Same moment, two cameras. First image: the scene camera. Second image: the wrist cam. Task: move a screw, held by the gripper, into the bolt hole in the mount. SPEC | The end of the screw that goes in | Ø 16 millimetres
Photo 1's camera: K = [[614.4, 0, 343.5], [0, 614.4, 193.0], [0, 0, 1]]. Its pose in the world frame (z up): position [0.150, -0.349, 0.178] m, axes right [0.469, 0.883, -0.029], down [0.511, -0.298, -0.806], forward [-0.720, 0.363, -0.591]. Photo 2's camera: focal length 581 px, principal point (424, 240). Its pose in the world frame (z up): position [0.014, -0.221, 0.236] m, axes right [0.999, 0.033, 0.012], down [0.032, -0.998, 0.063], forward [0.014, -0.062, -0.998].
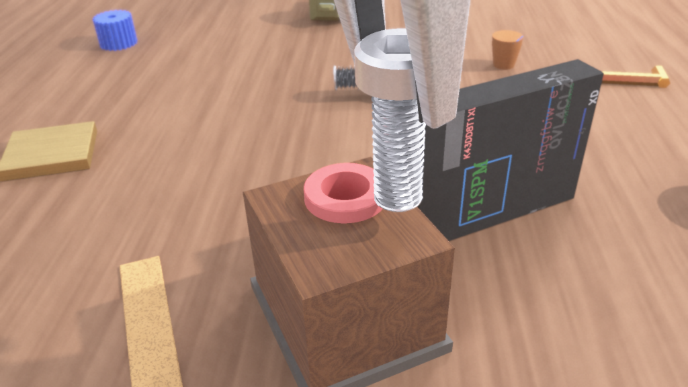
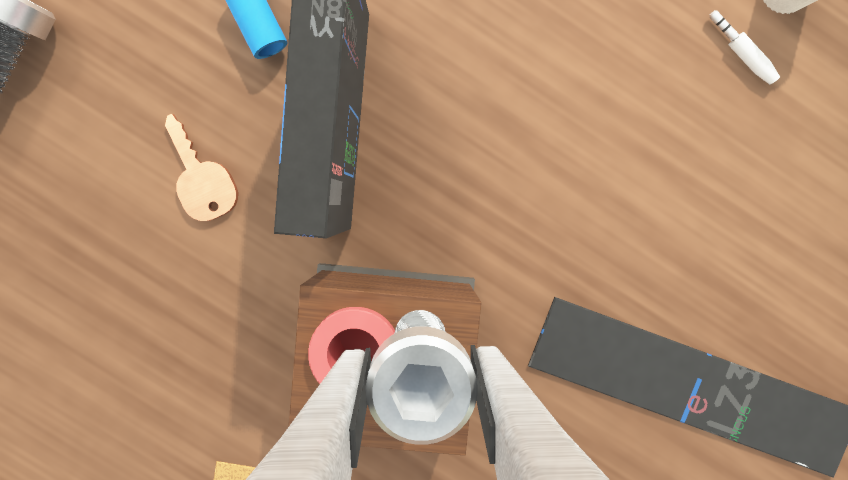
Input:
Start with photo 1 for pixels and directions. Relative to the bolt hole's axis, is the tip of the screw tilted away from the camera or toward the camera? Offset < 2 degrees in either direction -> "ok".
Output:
ok
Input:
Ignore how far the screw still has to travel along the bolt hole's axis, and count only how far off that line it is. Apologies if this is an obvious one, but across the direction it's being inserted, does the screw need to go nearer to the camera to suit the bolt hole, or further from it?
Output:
further
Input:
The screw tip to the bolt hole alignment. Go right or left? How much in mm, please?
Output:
left, 17.5 mm
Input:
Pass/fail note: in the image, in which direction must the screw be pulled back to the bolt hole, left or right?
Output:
Left
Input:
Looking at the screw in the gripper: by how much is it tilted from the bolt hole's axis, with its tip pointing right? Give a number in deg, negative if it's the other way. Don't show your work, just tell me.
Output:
1
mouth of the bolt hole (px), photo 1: (345, 185)
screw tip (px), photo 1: (397, 198)
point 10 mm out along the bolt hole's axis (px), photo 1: (344, 161)
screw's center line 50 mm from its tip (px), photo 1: (399, 53)
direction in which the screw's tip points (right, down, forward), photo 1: [0.04, 0.80, 0.60]
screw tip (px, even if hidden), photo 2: (419, 334)
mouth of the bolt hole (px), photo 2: (353, 355)
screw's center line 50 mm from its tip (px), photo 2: (421, 388)
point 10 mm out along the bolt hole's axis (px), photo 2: (350, 363)
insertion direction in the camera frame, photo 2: [-0.01, -0.06, 1.00]
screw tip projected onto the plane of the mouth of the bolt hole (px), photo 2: (419, 330)
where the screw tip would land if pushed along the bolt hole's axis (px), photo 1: (397, 209)
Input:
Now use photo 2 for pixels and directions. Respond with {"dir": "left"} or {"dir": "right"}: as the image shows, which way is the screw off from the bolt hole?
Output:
{"dir": "right"}
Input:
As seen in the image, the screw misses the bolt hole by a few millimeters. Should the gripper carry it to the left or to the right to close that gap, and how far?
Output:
To the left, 20.9 mm
